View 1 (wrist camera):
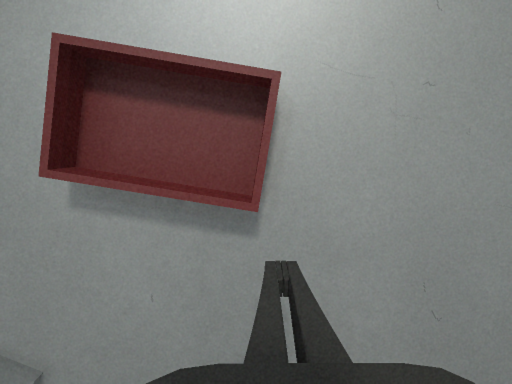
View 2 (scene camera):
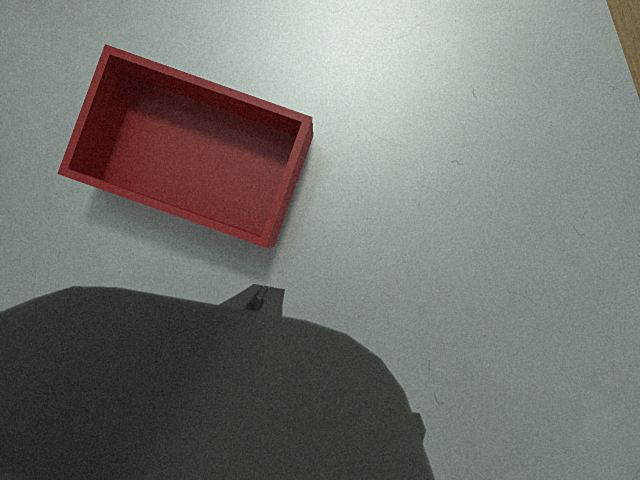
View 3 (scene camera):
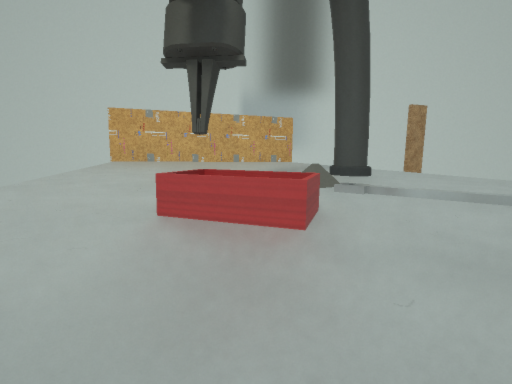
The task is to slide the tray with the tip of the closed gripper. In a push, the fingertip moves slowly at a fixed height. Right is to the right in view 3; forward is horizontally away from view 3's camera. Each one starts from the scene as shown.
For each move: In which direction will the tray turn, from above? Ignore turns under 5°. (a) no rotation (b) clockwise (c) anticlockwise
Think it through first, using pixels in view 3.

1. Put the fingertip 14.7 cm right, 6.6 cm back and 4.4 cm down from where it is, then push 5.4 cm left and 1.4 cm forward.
Center of mass: (243, 198)
Path: (372, 188) to (300, 185)
Looking along the push, its line passes 2.8 cm right of the center of mass.
Pushing on the right turns it counterclockwise.
Answer: c

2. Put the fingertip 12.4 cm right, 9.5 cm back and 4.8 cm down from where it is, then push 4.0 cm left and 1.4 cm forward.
Center of mass: (243, 198)
Path: (354, 199) to (293, 195)
The line of the push goes through the center of mass.
That leaves almost no lever to turn it.
Answer: a
